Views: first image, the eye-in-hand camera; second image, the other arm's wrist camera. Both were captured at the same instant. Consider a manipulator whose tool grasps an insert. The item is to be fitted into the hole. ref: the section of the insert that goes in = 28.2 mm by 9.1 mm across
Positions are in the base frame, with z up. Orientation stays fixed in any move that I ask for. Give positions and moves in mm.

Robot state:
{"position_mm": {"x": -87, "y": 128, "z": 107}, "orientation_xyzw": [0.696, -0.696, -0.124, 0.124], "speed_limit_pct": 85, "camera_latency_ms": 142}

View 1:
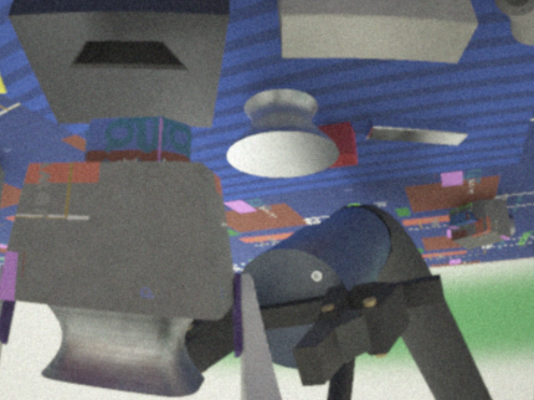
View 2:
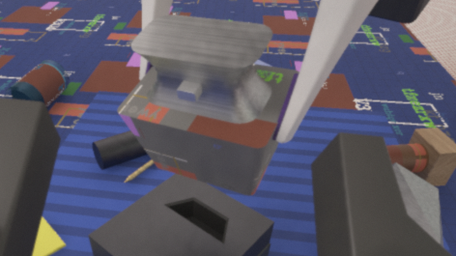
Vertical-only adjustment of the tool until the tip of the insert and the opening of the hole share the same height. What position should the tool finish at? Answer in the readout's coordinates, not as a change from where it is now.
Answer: {"x": -87, "y": 128, "z": 83}
